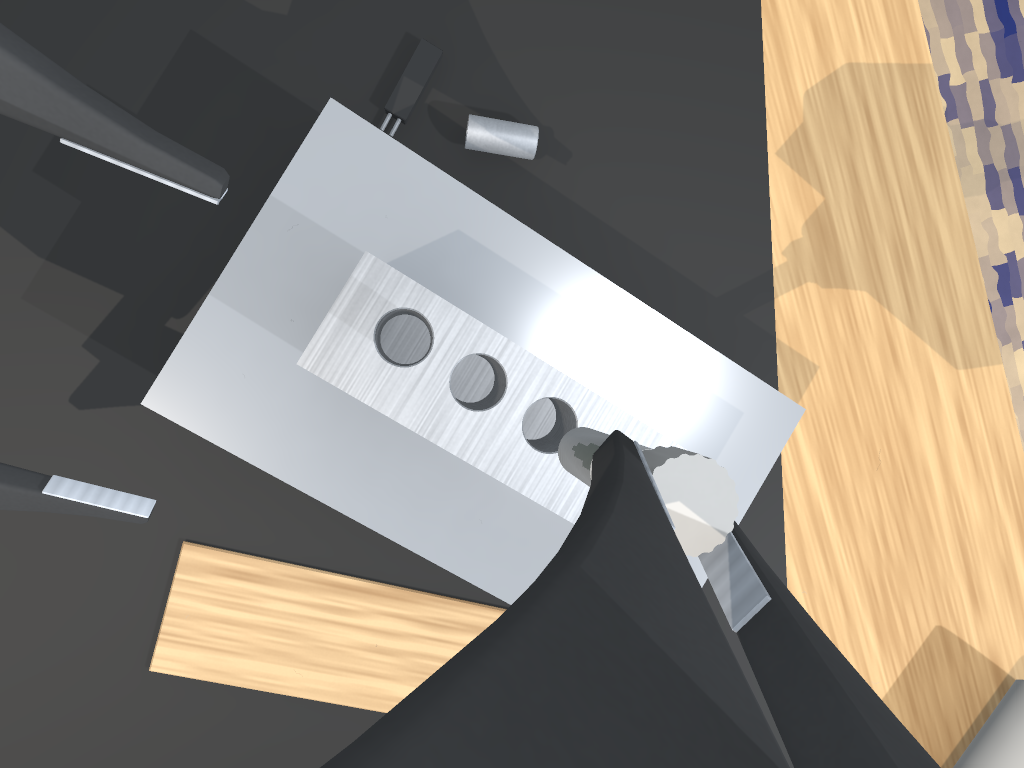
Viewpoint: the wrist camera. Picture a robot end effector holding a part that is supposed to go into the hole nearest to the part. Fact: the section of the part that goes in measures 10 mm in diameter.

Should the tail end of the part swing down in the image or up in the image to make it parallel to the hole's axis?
Down
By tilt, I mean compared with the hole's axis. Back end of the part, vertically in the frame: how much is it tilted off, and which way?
2°, up
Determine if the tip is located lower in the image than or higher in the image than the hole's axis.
Lower
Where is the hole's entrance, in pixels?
(550, 425)
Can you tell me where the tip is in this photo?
(581, 451)
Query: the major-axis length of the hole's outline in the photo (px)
55
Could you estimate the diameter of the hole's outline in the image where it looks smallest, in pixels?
53
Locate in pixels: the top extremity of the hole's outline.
(550, 398)
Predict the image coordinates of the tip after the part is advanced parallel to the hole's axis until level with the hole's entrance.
(549, 432)
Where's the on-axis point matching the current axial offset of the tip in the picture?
(581, 442)
